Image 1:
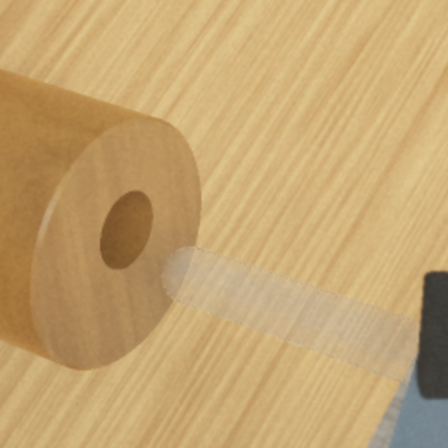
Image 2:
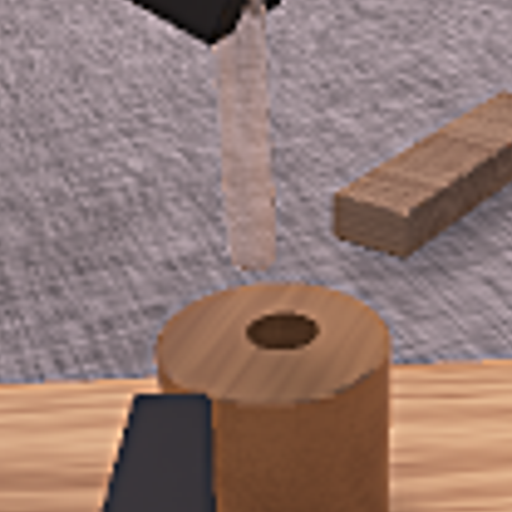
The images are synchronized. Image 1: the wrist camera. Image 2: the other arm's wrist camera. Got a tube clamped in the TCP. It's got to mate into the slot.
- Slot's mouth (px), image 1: (127, 230)
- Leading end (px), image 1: (168, 267)
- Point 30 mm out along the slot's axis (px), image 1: (300, 291)
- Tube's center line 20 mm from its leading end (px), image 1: (285, 308)
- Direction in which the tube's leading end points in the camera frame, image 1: [-0.88, -0.28, 0.37]
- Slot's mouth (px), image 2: (282, 331)
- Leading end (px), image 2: (253, 269)
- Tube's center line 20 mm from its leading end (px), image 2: (246, 155)
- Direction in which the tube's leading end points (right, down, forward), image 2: [0.04, 0.88, 0.48]
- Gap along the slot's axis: 11.0 mm
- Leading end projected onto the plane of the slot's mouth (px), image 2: (256, 326)
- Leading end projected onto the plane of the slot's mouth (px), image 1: (106, 245)
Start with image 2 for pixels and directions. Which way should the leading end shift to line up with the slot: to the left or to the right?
Right
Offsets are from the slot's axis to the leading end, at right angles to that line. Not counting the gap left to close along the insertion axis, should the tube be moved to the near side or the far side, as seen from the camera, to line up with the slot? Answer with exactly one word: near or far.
near
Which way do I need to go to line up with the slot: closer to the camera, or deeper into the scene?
Closer to the camera.
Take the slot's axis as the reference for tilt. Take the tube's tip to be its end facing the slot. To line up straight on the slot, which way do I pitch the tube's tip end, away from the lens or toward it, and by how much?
Away from the lens, 3°
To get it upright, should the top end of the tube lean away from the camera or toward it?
toward
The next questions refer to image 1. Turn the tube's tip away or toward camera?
toward
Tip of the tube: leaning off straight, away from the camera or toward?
Away
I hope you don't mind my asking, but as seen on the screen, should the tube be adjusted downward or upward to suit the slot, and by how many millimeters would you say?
Upward, 3.1 mm
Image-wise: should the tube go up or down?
Up
